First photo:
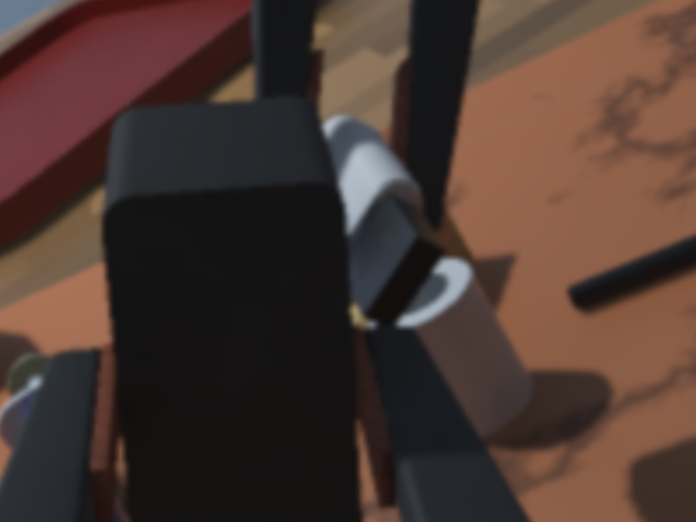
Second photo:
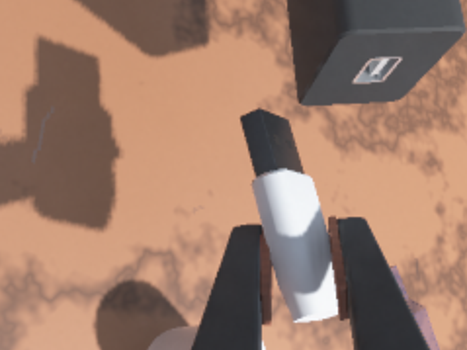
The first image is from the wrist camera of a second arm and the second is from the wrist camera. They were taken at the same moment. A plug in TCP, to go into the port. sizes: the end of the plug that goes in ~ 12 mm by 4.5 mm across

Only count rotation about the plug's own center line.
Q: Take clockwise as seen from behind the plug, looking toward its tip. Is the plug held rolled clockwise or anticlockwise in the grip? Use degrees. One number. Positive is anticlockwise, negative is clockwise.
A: 25
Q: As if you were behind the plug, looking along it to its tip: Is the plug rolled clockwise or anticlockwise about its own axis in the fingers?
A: anticlockwise
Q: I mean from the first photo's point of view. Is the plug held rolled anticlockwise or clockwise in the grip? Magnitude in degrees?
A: clockwise, 25 degrees
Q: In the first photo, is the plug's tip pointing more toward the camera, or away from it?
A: toward
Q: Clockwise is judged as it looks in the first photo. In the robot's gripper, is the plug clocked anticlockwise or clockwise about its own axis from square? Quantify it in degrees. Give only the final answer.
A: clockwise, 25 degrees
